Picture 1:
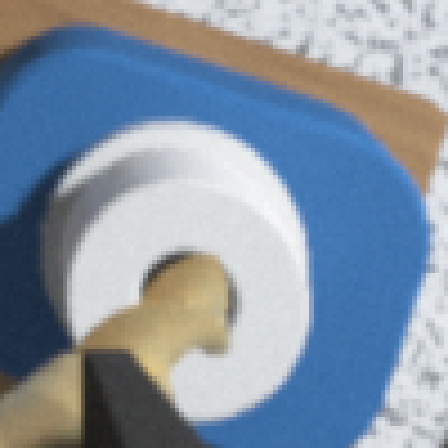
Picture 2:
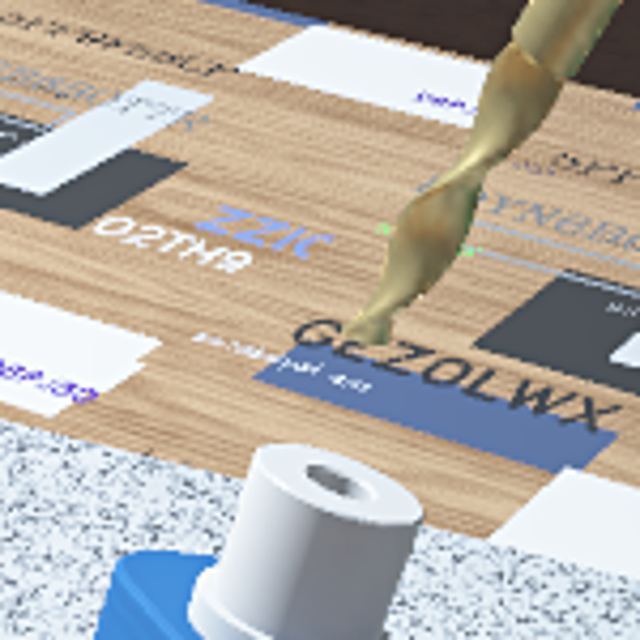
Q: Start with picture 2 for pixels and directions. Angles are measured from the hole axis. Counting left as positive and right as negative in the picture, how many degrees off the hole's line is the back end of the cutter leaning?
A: -12.2°
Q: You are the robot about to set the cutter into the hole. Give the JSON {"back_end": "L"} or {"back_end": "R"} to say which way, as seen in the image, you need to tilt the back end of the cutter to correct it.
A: {"back_end": "L"}
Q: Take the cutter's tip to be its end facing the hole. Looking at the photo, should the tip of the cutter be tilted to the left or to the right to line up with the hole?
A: To the right.
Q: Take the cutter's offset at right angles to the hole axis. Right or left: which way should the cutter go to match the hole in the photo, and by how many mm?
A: Right, 3.1 mm
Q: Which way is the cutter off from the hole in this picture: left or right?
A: left
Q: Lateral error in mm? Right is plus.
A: -3.1 mm
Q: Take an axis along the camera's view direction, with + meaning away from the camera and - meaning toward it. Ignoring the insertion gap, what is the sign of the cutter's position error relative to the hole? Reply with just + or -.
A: -
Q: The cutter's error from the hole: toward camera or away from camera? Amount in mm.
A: Toward camera, 3.5 mm.
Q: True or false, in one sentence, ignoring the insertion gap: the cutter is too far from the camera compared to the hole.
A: False, it is not too far from the camera.
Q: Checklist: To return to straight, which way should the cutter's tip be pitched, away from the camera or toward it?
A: The tip should be pitched 10.9° toward the camera.
